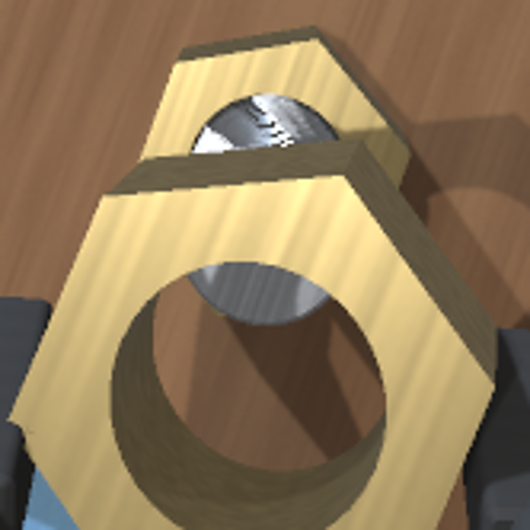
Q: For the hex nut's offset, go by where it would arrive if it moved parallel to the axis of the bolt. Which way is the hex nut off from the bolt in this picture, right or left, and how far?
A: Right, 1.0 mm
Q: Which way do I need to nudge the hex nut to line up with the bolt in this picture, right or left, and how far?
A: Left, 1.0 mm
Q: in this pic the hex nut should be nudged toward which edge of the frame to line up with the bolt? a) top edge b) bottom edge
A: b
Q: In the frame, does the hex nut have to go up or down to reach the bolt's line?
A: It has to go down in the frame.
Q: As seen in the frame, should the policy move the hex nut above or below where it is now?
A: Below
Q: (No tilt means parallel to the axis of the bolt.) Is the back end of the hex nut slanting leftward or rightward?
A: It slants leftward.
